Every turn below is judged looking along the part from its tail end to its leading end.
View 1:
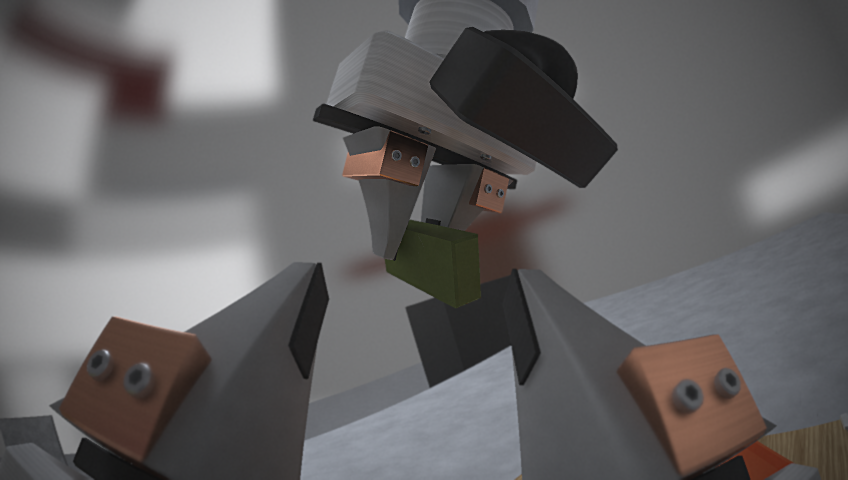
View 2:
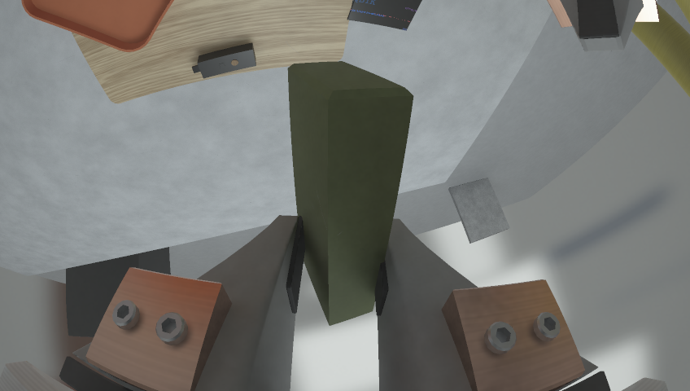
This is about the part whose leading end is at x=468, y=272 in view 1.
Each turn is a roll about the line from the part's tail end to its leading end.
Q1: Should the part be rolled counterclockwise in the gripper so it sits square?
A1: Yes
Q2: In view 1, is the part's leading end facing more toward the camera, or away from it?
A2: Toward
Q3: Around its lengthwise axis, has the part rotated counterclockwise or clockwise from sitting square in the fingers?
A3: Clockwise
